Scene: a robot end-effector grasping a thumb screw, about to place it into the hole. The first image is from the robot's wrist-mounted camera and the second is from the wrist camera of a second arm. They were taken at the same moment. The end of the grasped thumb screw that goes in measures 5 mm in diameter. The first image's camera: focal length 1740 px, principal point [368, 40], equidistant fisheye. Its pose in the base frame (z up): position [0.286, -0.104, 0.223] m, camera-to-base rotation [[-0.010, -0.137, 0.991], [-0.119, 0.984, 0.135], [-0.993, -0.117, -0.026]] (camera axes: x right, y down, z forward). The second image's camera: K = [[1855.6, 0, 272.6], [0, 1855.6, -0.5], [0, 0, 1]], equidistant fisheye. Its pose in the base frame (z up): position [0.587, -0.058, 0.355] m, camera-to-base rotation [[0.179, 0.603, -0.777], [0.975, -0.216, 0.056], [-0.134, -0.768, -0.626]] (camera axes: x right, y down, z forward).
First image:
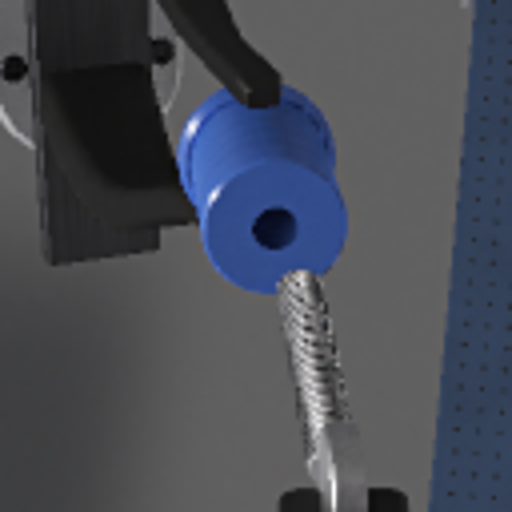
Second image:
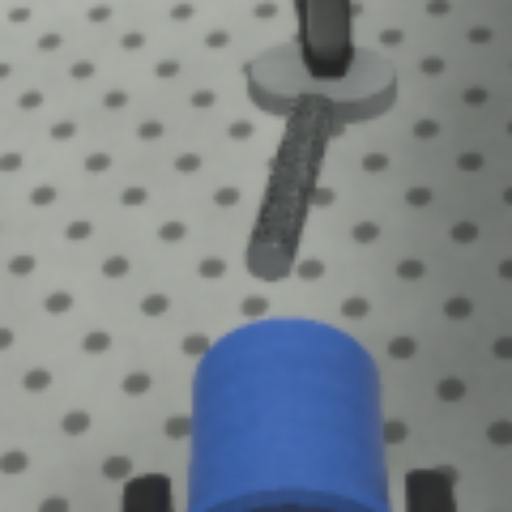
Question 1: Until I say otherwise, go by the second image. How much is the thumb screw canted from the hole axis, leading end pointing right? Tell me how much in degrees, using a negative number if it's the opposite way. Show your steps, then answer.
Leading end at [267, 263]
30 mm back along its center line: [317, 98]
If it were straight, that would be at [267, 99]
The difference has a component of 49.9 px right
At about 8.95 px/mm, that's 49.9 / 8.95 = 5.6 mm
Its tail end leans asin(5.6 / 30) = 11° that way, so its leading end points left
Answer: -11
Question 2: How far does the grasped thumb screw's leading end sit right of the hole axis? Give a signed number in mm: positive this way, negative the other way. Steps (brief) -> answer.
Leading end at [267, 263], hole at [286, 387]
Gap along the axis ≈ 19.0 mm
Pushed straight in, it lands at [268, 391]
Its miss has a component of 18.2 px left
Scale that way ≈ 11.11 px/mm
Offset = 18.2 / 11.11 = 1.6 mm
Answer: -1.6
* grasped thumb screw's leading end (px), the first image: [299, 287]
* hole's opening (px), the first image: [275, 228]
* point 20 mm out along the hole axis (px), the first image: [295, 305]
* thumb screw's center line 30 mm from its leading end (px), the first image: [336, 482]
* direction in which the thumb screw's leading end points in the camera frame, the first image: [-0.14, -0.47, 0.87]
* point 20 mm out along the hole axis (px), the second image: [284, 252]
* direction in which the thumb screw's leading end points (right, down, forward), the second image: [-0.18, 0.50, -0.85]
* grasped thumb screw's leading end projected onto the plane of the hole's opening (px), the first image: [279, 215]
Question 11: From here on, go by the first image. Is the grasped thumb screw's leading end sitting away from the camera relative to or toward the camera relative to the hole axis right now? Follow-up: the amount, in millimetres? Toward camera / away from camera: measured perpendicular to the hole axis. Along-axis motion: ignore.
toward, 1.5 mm
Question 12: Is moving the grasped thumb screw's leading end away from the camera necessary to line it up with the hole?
yes
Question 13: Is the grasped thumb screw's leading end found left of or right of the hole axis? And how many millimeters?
right, 0.9 mm
